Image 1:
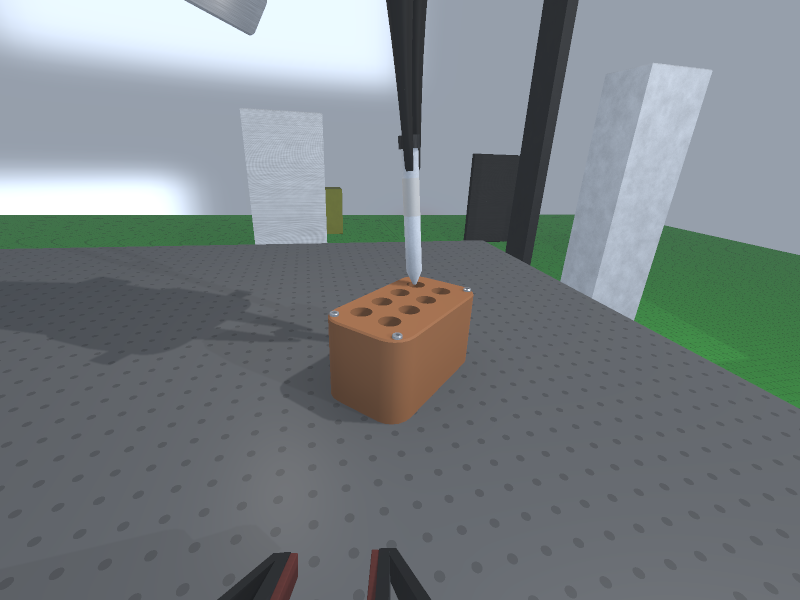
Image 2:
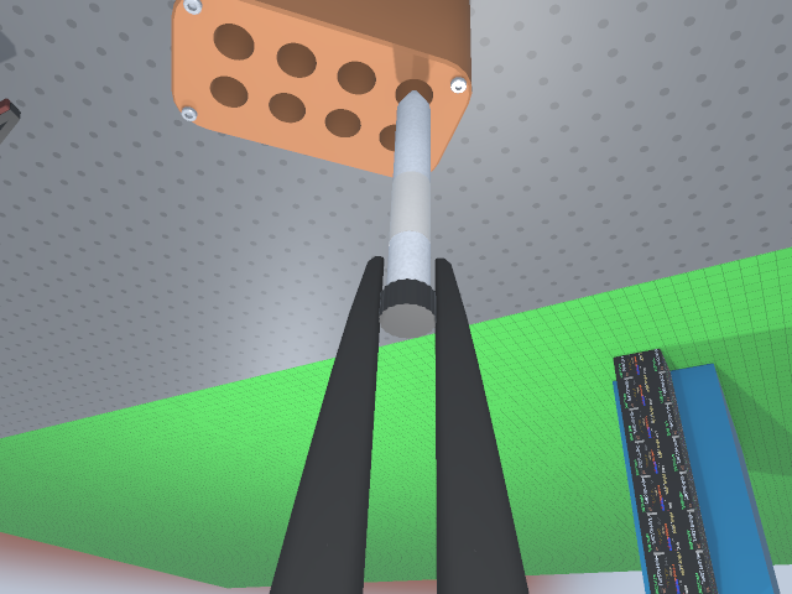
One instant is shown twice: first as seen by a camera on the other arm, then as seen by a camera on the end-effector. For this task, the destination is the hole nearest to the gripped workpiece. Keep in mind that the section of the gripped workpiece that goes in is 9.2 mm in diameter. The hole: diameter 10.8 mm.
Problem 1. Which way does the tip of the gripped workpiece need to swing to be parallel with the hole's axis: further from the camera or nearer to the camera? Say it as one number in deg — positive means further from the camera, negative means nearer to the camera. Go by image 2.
-6

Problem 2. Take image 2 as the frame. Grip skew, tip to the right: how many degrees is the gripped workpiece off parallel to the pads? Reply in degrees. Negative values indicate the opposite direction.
0
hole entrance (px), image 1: (415, 284)
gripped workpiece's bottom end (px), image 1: (414, 283)
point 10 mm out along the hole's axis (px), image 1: (416, 268)
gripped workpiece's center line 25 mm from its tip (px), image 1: (413, 242)
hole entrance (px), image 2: (414, 95)
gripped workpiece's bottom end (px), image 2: (414, 93)
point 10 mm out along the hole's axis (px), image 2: (412, 118)
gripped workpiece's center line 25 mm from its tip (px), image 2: (412, 148)
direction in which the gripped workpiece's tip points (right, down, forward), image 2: [0.04, -0.77, 0.64]
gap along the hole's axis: 0 mm
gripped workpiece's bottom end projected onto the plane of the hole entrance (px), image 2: (414, 93)
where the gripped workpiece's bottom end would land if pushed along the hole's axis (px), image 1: (414, 284)
